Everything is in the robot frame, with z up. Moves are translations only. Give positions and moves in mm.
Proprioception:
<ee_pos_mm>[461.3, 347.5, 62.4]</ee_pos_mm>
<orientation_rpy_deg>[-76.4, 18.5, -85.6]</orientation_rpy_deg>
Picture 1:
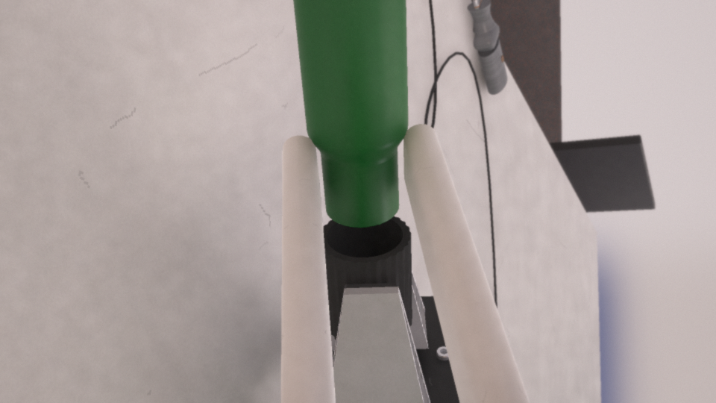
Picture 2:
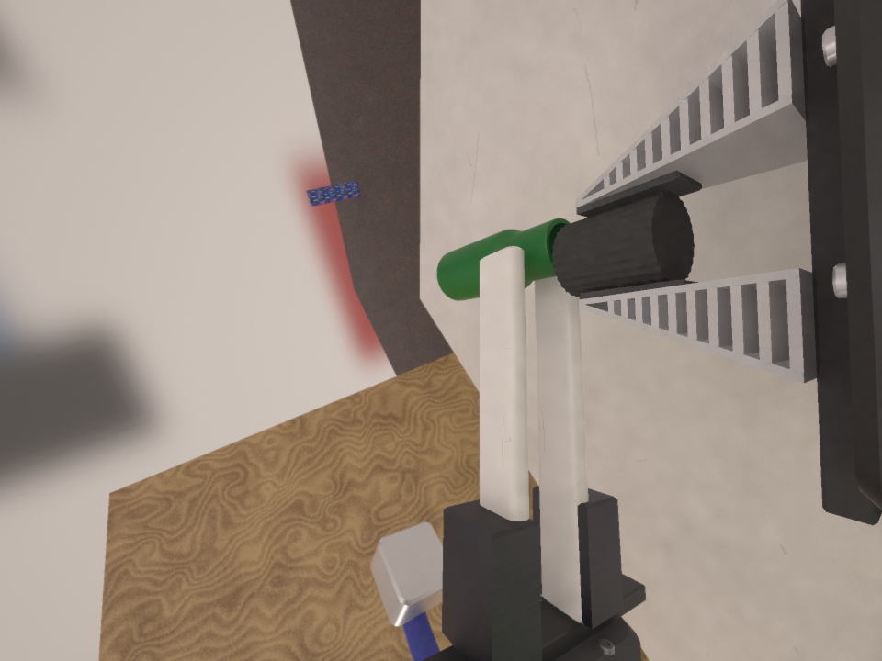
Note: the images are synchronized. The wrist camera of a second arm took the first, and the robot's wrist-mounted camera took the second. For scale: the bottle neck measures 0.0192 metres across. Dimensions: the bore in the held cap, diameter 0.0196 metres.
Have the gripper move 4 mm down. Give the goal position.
[461.3, 347.5, 58.4]
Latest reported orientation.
[-76.4, 18.5, -85.6]
